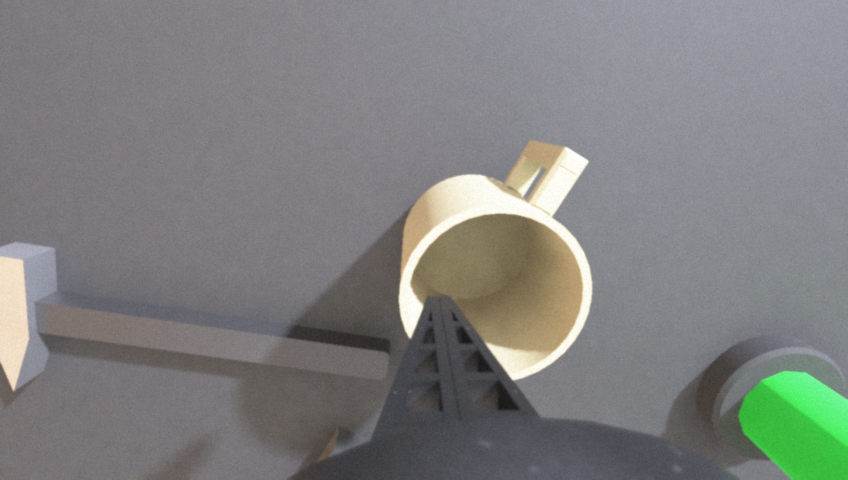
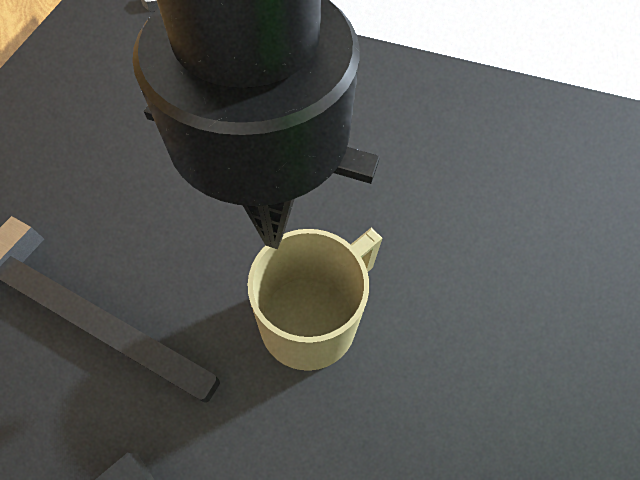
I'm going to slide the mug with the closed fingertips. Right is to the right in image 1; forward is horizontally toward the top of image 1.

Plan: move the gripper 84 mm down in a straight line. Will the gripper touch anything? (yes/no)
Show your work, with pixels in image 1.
Path of the gripper's tip: (438, 308) to (428, 241)
Height above the table: 117 mm to 33 mm
After 49 mm, a finger hits the mug at (415, 266).
Answer: yes
